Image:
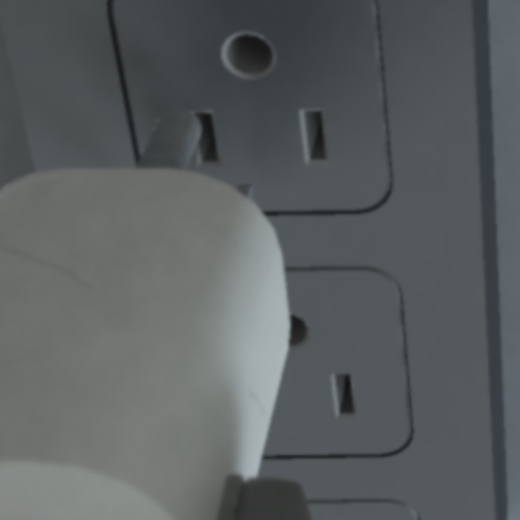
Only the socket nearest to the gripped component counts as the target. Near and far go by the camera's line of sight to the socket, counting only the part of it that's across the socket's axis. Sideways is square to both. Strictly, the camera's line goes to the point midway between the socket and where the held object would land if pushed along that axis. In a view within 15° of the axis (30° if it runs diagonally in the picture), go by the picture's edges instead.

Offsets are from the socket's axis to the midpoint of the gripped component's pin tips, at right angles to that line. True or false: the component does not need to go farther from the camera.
True
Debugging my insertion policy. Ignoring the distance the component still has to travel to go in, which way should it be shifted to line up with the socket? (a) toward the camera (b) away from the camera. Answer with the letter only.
a
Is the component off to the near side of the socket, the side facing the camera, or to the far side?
far
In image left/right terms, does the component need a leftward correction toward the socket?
No
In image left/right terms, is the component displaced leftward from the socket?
Yes
